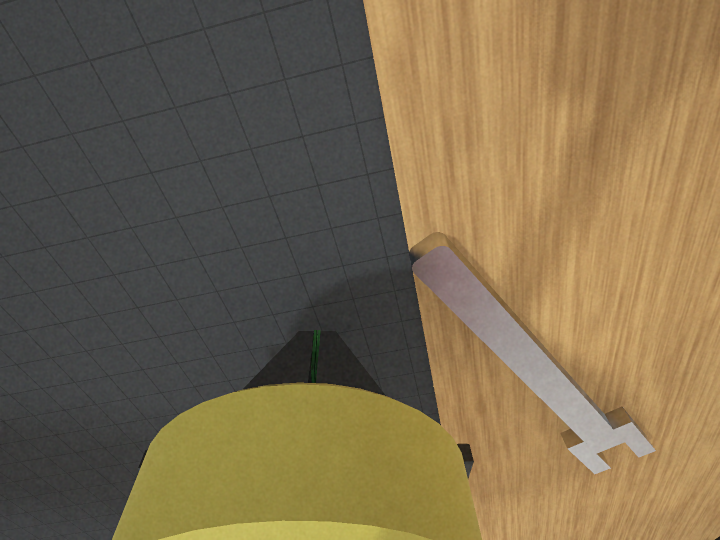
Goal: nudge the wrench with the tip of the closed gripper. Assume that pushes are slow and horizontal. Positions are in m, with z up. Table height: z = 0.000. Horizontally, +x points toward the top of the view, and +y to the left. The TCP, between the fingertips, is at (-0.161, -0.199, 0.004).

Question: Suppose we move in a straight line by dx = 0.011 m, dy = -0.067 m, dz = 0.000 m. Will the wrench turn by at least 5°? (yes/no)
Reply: yes

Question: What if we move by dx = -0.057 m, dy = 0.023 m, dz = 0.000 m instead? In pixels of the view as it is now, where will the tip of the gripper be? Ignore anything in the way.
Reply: (273, 434)

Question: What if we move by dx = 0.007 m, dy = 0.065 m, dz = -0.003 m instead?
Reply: (132, 325)
